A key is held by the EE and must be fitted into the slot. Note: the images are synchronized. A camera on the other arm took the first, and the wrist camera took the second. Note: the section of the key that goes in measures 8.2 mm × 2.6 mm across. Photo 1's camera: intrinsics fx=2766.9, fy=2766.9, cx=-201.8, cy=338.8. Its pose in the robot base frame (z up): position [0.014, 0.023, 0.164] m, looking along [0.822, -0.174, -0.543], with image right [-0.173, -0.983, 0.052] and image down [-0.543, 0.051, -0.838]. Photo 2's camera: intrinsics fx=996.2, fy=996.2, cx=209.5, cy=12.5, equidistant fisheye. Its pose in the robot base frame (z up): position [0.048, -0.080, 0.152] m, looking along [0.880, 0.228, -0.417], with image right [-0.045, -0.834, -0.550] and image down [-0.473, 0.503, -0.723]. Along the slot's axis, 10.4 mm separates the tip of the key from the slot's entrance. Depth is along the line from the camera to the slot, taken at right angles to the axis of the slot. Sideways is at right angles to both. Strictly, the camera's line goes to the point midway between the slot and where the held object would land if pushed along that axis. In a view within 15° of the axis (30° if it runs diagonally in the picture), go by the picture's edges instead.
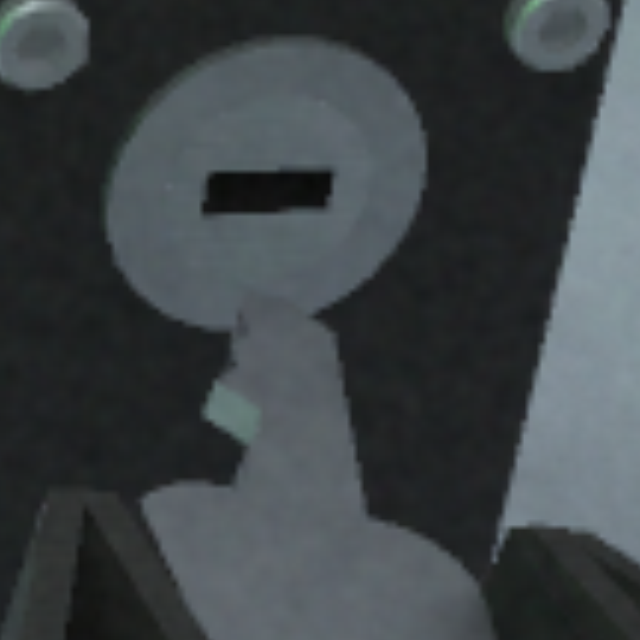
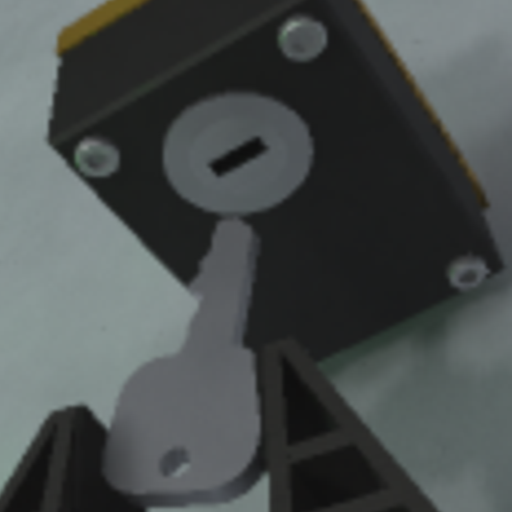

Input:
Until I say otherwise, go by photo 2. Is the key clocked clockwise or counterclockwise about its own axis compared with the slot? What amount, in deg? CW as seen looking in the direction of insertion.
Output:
clockwise, 9 degrees
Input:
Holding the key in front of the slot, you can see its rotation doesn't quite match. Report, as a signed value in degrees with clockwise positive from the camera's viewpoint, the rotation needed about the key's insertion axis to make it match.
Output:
-9 degrees
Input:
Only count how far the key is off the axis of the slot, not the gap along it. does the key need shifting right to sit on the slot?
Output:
yes
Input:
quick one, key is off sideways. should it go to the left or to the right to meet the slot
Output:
to the right
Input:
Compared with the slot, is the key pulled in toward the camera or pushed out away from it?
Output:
Pushed out
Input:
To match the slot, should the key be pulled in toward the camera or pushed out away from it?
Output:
Pulled in
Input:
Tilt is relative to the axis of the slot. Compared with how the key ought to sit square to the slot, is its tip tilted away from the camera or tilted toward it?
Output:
Toward it
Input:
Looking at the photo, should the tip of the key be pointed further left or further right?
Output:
It should be pointed further left.
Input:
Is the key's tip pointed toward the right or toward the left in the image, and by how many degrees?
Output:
Toward the right, 12°
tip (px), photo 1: [260, 310]
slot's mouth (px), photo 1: [267, 191]
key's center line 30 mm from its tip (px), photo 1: [300, 601]
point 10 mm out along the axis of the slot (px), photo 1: [317, 270]
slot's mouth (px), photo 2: [238, 156]
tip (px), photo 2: [231, 224]
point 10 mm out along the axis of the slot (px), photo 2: [243, 199]
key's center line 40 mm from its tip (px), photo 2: [180, 475]
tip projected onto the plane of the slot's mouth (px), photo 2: [227, 179]
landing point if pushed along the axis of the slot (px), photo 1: [211, 226]
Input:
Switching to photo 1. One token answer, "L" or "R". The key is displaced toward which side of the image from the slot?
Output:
L
